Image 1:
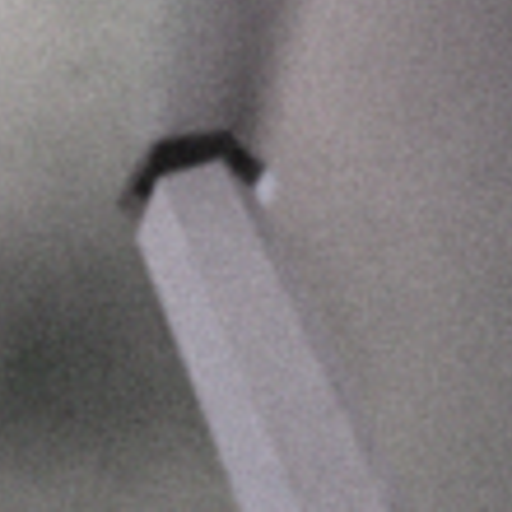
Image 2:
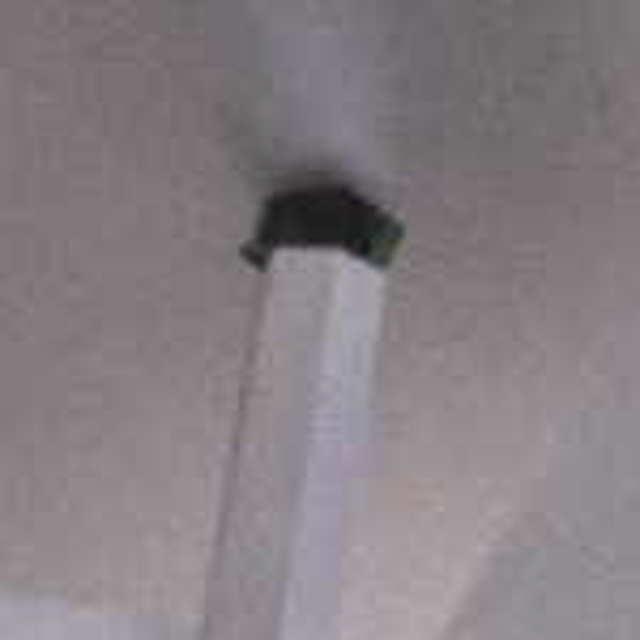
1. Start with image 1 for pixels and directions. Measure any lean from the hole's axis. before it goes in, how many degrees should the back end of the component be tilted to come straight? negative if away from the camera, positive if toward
-15°
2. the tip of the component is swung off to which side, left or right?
left
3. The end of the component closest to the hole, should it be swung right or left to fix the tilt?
It should be swung right.
